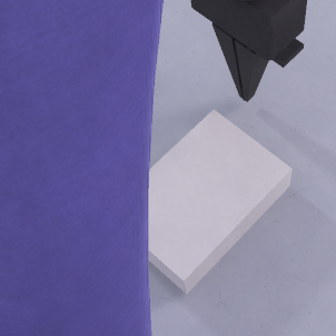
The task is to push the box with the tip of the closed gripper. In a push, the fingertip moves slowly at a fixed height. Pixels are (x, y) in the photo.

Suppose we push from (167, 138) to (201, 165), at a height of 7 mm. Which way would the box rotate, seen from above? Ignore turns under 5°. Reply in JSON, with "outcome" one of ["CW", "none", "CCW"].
{"outcome": "CW"}
